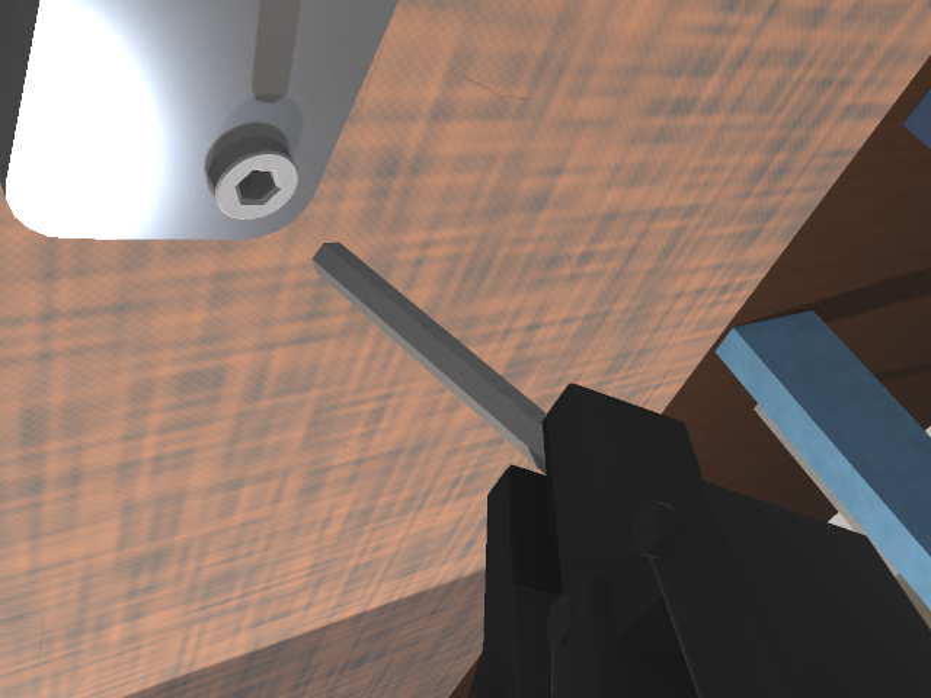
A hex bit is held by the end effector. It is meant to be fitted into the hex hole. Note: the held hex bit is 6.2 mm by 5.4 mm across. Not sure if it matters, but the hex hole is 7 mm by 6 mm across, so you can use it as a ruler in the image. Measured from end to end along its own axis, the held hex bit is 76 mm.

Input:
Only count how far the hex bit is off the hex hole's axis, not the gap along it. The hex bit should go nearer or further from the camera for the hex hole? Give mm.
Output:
Nearer, 3.1 mm.
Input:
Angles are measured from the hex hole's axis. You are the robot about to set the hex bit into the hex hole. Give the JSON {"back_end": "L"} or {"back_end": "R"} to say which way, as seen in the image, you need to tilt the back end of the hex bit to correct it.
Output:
{"back_end": "L"}
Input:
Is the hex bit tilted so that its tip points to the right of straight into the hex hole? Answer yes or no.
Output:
no
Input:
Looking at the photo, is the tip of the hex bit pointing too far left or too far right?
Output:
It's pointing too far left.
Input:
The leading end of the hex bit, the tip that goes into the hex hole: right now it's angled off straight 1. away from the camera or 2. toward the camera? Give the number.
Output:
1
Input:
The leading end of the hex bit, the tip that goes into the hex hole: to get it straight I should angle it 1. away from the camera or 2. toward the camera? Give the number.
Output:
2
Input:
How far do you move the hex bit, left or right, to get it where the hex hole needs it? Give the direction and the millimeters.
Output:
3.9 mm left
